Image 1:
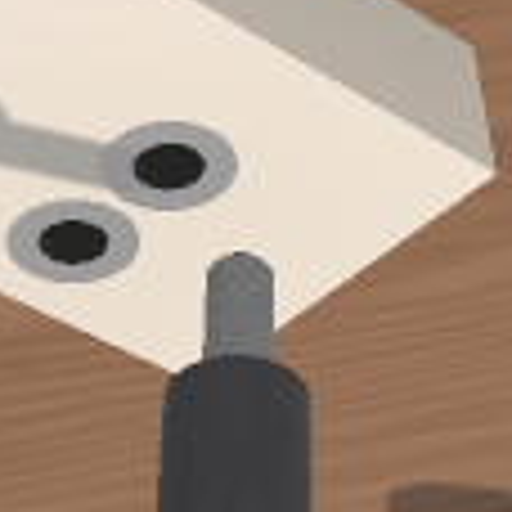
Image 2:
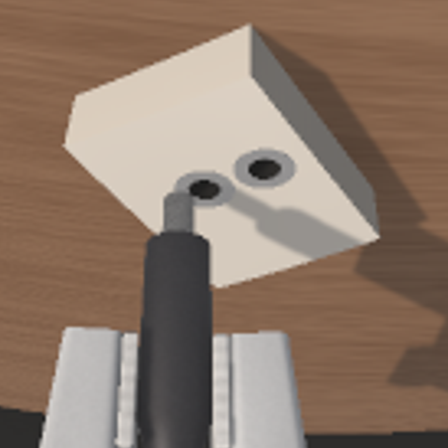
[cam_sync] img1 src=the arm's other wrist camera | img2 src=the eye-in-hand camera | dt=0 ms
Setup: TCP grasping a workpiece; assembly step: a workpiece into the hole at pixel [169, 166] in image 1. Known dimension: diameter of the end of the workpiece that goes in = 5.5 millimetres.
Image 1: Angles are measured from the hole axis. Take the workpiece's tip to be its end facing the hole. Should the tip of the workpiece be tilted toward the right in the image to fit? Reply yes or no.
no

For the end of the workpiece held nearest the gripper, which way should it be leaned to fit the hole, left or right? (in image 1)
right

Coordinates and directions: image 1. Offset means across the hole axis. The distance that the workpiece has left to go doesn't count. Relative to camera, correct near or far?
Near

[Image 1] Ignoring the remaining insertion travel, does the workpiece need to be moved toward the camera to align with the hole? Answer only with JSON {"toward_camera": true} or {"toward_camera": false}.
{"toward_camera": true}

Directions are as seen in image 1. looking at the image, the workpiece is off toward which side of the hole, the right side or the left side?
the right side
